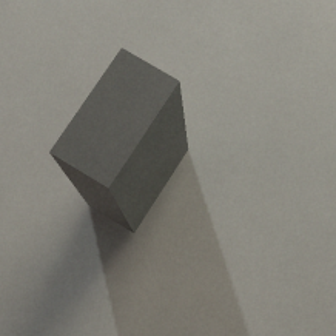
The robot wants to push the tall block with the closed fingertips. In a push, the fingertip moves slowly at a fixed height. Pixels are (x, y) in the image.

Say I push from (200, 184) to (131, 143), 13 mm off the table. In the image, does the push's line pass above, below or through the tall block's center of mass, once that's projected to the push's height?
Above it

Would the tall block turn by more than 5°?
Yes.
